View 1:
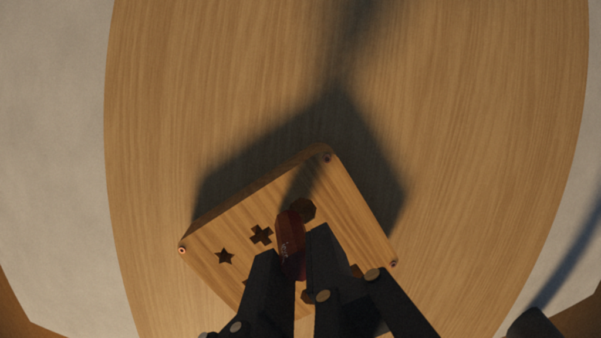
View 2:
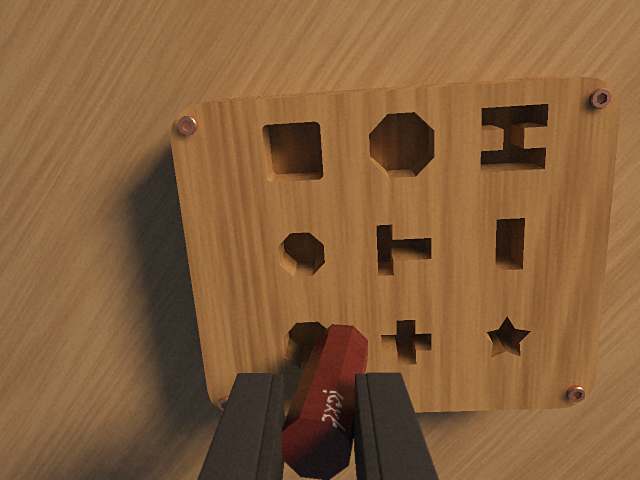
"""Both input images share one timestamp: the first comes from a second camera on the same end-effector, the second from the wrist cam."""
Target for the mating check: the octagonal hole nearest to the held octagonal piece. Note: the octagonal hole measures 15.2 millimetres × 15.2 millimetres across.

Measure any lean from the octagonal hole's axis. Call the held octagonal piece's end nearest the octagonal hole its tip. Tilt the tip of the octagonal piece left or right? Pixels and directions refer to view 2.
Left

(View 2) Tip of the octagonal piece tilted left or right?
Right

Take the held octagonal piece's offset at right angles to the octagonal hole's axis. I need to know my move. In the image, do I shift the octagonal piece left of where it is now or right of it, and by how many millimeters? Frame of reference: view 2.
Left of it, 10 mm

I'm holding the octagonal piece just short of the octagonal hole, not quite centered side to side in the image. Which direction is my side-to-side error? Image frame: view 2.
Rightward.

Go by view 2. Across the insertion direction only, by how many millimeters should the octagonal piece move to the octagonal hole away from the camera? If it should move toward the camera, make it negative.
+2 mm

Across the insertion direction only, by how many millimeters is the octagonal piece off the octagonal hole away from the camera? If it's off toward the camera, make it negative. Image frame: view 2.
-2 mm
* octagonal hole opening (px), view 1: (302, 210)
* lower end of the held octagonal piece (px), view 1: (288, 222)
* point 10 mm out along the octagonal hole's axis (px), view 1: (303, 218)
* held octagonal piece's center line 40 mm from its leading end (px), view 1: (298, 259)
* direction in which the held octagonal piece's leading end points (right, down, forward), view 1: [-0.15, -0.24, 0.96]
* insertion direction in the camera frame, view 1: [-0.04, -0.28, 0.96]
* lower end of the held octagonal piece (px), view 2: (342, 348)
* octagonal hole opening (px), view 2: (308, 346)
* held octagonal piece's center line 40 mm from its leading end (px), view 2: (319, 431)
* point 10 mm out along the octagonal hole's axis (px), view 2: (306, 363)
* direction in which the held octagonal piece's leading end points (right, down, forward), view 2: [0.17, -0.28, 0.94]
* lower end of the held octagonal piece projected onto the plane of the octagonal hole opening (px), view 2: (342, 343)
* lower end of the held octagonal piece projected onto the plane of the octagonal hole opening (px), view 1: (288, 220)

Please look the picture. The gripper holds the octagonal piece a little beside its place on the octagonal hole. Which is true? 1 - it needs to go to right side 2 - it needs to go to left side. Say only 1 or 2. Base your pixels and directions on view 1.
1

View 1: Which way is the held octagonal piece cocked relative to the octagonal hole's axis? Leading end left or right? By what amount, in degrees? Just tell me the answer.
left, 6.4°
